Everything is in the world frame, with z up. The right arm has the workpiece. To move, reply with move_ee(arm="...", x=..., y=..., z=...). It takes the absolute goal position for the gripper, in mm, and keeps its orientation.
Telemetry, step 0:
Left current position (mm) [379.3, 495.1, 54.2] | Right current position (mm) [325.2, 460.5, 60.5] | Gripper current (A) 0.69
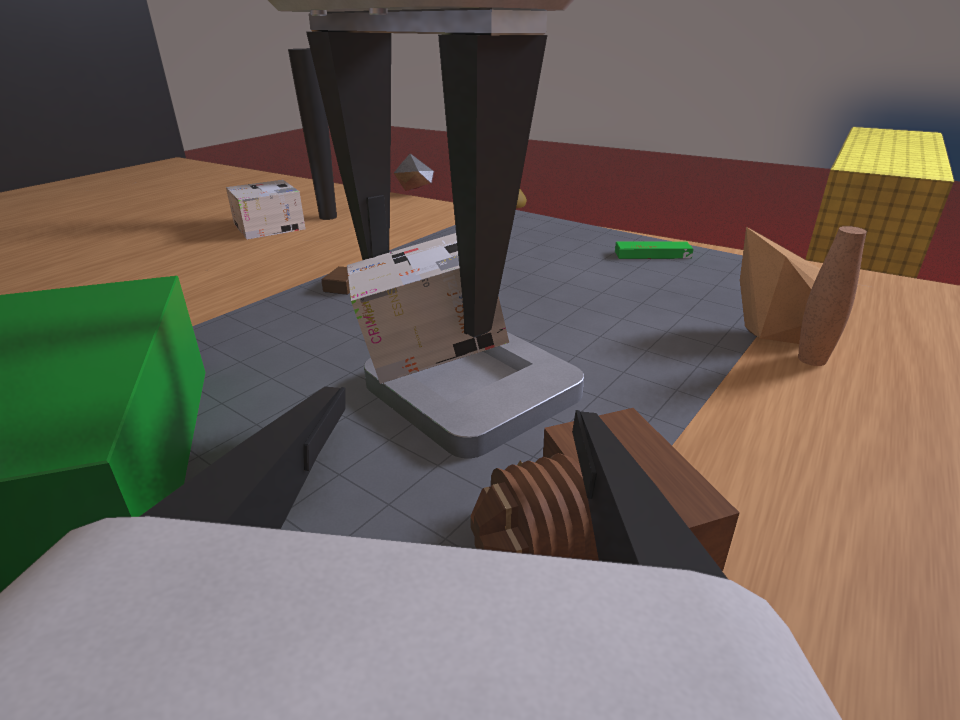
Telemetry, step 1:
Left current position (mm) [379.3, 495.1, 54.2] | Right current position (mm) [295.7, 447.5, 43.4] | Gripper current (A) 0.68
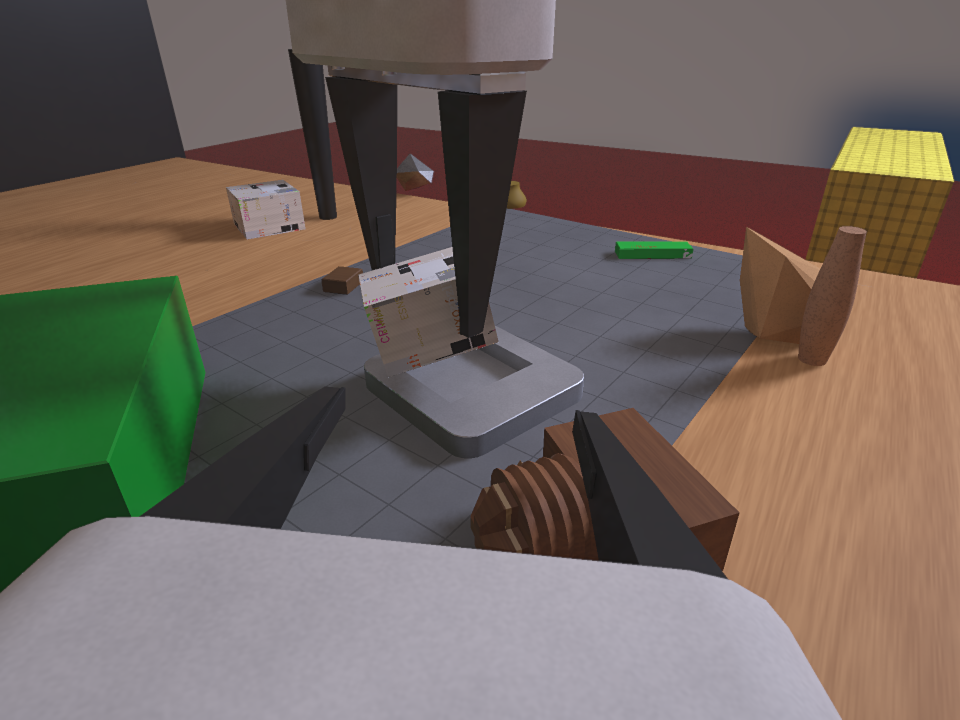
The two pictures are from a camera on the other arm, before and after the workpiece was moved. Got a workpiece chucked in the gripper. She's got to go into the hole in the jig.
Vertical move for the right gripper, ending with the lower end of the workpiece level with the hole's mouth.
move_ee(arm="right", x=295.7, y=447.5, z=25.7)

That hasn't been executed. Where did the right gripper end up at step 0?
[325.2, 460.5, 60.5]
